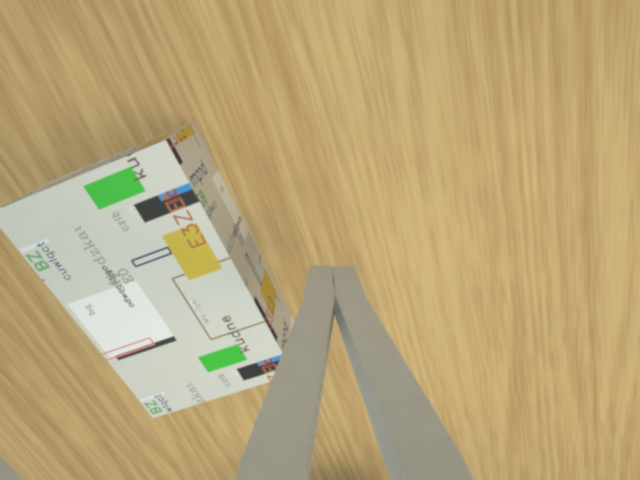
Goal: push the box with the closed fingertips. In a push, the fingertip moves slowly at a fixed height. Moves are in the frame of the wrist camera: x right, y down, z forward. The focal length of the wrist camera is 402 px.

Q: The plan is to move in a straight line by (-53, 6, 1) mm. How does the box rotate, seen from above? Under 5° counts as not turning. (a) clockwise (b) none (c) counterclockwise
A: b

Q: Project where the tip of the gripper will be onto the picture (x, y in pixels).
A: (206, 289)

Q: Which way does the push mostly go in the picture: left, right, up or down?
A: left

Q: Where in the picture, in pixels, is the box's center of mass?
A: (172, 279)

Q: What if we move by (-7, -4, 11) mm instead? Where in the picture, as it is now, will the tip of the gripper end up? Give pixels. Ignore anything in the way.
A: (315, 264)

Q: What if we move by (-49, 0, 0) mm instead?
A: (215, 275)
